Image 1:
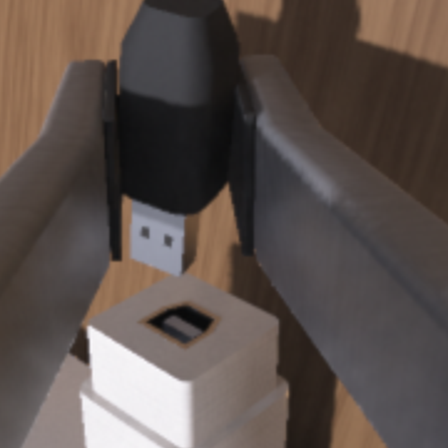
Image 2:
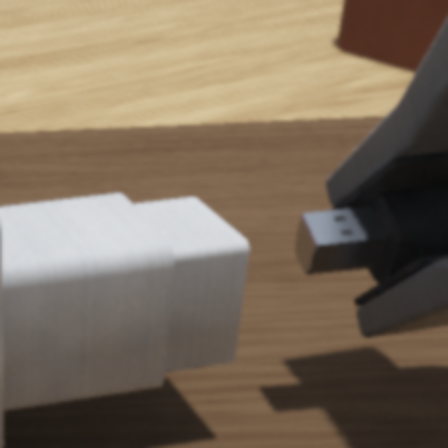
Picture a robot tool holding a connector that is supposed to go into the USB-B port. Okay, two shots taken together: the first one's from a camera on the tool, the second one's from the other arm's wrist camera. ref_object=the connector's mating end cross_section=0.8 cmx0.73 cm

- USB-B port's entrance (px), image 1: [183, 322]
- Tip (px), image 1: [167, 255]
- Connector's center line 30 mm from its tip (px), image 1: [179, 67]
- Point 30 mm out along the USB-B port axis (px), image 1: [179, 145]
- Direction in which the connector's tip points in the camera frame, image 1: [-0.07, 0.89, 0.46]
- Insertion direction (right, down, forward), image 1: [0.01, 0.94, 0.35]
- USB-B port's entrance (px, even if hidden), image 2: [212, 279]
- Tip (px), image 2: [303, 246]
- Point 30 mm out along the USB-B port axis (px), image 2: [376, 257]
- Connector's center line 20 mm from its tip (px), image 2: [422, 234]
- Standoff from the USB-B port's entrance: 14.9 mm
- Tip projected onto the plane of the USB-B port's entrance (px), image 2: [219, 258]
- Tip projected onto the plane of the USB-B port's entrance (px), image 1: [170, 339]

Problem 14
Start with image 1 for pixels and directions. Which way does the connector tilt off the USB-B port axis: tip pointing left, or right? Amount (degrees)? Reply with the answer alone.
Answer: Left, 4°

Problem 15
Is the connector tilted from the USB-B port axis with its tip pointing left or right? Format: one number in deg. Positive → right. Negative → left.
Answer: -4

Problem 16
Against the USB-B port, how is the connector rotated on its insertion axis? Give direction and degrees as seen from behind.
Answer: Anticlockwise 17°

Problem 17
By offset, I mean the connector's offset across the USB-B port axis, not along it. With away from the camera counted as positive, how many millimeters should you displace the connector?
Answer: 4.3 mm

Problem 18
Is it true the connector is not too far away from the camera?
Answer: Yes

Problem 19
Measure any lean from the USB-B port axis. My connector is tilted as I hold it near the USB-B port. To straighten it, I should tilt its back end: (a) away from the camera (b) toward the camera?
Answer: a

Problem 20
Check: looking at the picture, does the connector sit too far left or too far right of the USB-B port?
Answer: Too far left
